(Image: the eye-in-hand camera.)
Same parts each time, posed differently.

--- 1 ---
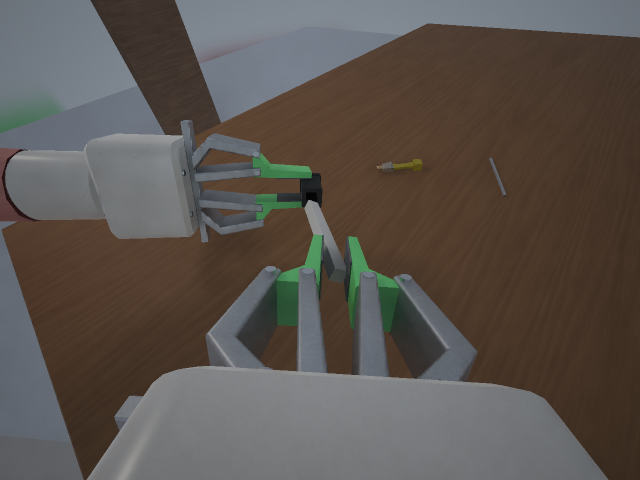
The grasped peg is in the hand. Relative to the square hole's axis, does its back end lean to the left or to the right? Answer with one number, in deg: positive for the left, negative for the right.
-8
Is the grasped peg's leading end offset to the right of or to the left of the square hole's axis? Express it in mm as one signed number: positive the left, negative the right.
1
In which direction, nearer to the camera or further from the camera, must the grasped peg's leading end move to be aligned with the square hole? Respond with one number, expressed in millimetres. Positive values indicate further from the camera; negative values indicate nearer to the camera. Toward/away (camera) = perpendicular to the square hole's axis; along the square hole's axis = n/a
-1
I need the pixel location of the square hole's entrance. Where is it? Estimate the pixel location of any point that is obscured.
(311, 198)
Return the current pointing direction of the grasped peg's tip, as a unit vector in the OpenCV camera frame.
[-0.21, -0.55, 0.81]
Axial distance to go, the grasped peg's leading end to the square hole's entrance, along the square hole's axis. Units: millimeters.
15 mm

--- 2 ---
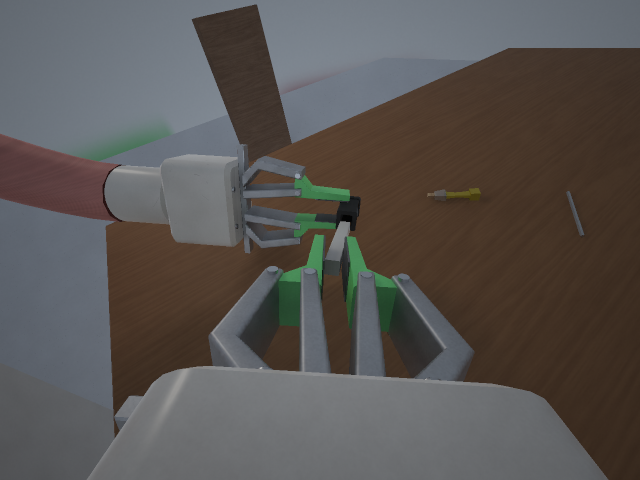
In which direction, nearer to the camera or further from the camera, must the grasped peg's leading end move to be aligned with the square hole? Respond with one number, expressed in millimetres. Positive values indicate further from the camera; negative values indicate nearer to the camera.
-2
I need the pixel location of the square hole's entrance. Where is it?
(346, 220)
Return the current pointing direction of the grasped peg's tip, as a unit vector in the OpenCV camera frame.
[0.17, -0.30, 0.94]
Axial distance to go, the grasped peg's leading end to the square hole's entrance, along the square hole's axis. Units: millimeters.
9 mm

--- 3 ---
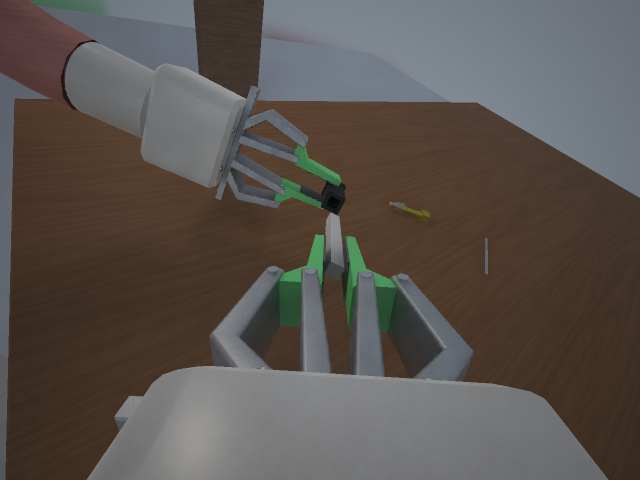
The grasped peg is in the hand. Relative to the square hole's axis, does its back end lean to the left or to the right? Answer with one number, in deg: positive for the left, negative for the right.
-1
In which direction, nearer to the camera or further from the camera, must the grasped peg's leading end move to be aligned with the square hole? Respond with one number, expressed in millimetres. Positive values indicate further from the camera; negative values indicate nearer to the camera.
-5
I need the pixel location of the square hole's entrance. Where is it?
(333, 203)
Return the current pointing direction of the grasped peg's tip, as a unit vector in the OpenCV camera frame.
[0.03, -0.40, 0.92]
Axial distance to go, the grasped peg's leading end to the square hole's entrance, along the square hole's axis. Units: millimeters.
Can't tell exactly from this far: probably 9 to 34 mm. A closer look would help.

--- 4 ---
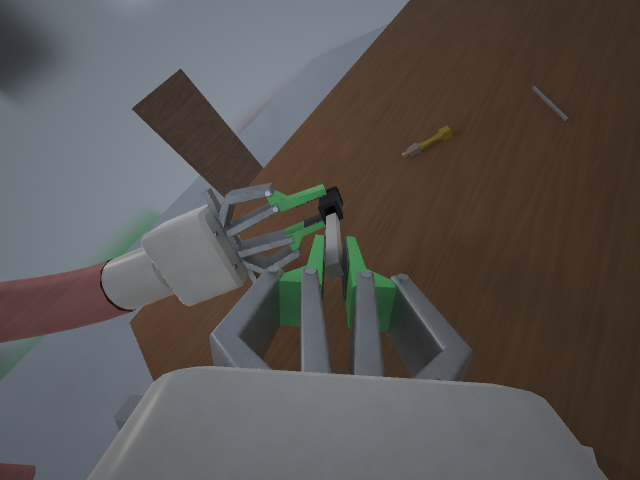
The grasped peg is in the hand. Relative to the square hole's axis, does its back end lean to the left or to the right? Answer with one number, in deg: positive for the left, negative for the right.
0
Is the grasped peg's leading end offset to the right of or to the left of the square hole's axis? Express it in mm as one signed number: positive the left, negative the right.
-1
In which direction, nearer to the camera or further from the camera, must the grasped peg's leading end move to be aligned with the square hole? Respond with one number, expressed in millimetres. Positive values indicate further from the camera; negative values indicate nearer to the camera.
-3
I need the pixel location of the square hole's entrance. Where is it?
(330, 212)
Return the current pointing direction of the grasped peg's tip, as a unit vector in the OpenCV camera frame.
[0.03, -0.40, 0.92]
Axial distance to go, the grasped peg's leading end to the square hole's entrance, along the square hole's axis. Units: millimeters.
Can't tell exactly from this far: probably 0 to 12 mm. A closer look would help.
